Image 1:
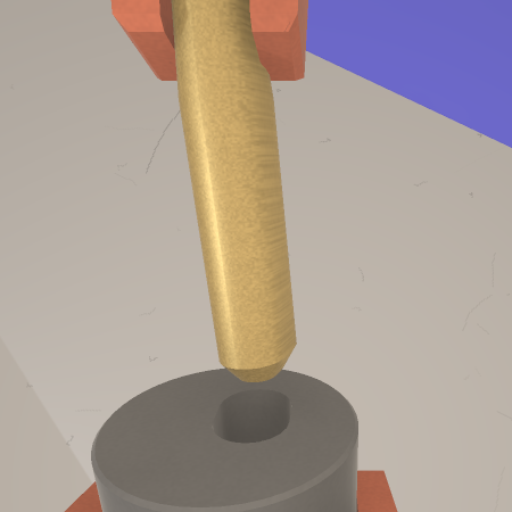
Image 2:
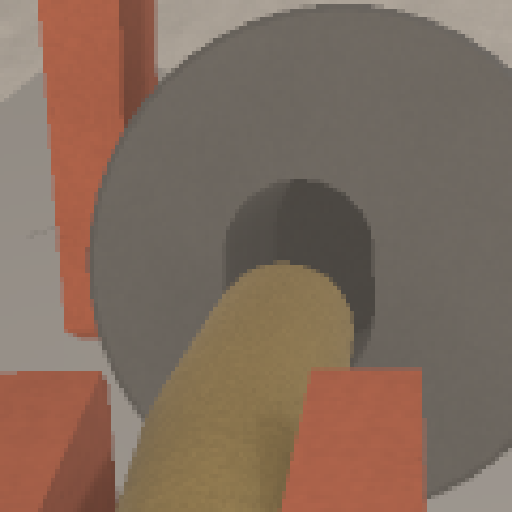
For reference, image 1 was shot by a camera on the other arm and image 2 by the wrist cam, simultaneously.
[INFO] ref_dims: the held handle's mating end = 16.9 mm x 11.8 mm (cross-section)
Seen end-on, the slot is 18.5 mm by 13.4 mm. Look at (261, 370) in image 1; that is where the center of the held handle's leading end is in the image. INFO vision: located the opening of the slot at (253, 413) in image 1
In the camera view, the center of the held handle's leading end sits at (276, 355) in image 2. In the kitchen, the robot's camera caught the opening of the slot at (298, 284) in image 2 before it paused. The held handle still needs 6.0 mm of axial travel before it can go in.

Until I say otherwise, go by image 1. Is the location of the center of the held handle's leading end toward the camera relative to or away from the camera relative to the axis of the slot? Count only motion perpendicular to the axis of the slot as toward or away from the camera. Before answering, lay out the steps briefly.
Leading end at (261, 370), slot at (253, 413)
Gap along the axis ≈ 6.0 mm
Pushed straight in, it lands at (263, 399)
Its miss has a component of 13.5 px away from the camera
Scale that way ≈ 2.7 px/mm
Offset = 13.5 / 2.7 = 5.0 mm
Answer: away
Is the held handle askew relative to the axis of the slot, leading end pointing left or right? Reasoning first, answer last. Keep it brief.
Leading end at (261, 370)
50 mm back along its center line: (224, 65)
If it were straight, that would be at (243, 62)
The difference has a component of 19.5 px left
At about 6.88 px/mm, that's 19.5 / 6.88 = 2.8 mm
Its tail end leans asin(2.8 / 50) = 3° that way, so its leading end points right
Answer: right
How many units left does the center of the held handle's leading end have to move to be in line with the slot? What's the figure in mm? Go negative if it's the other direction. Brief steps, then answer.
Leading end at (261, 370), slot at (253, 413)
Gap along the axis ≈ 6.0 mm
Pushed straight in, it lands at (263, 399)
Its miss has a component of 10.9 px right
Scale that way ≈ 5.45 px/mm
Offset = 10.9 / 5.45 = 2.0 mm
Answer: 2.0
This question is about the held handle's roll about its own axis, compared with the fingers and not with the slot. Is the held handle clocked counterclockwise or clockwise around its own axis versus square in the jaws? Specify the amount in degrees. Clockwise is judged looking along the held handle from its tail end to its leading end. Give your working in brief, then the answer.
Across its leading end, its midline runs from (244, 369) to (279, 372)
Square in the fingers, that would run from (242, 371) to (280, 369)
So it's rolled about 18° clockwise
Answer: clockwise, 18°
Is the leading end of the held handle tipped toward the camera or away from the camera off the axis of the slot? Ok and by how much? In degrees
toward, 3°
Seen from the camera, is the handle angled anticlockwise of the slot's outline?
No
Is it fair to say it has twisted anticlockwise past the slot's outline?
No
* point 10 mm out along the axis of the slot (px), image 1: (249, 363)
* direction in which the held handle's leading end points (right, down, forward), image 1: [0.06, 0.94, 0.35]
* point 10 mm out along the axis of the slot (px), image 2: (283, 298)
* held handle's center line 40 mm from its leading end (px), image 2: (232, 475)
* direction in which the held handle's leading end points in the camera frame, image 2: [-0.06, 0.06, 1.00]
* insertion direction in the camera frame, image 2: [0.00, 0.09, 1.00]
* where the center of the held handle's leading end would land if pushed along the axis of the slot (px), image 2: (285, 344)
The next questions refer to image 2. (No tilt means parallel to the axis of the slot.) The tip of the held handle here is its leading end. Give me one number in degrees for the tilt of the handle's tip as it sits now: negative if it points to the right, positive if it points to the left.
+4°
